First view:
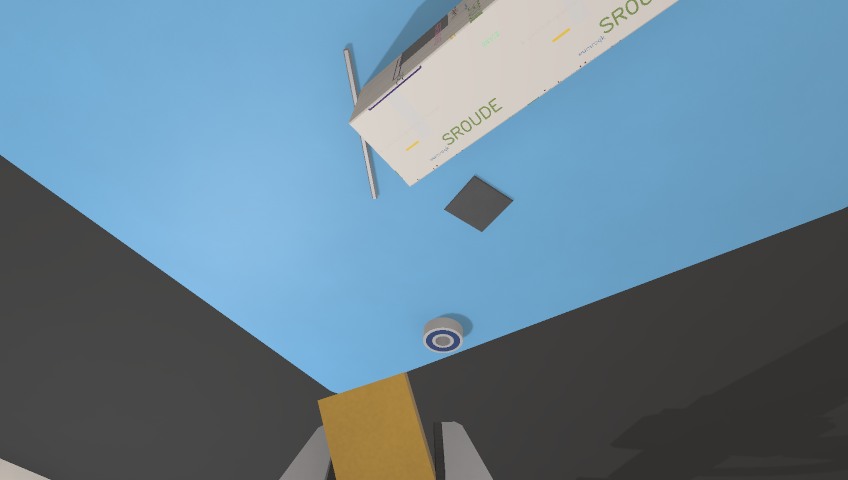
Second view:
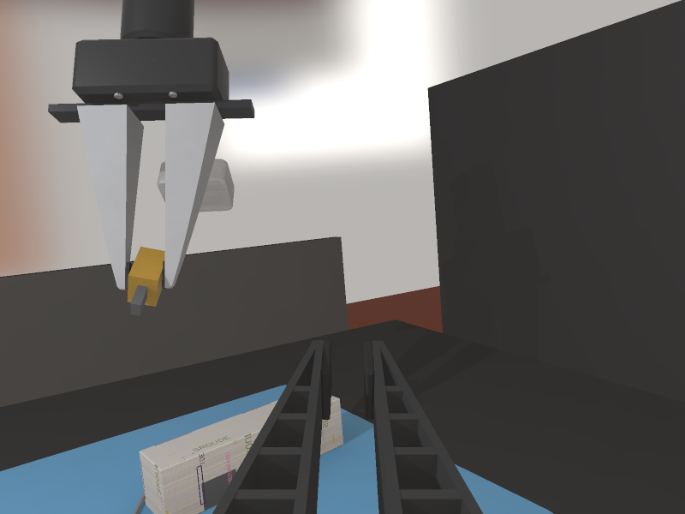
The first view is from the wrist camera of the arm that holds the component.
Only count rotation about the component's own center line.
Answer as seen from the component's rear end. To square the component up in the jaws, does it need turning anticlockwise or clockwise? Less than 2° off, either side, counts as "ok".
Clockwise
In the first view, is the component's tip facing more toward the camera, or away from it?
Away
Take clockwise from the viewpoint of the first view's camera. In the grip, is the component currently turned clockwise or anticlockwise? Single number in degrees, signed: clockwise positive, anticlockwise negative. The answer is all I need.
-17
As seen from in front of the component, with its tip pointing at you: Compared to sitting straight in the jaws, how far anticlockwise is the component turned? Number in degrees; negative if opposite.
-17
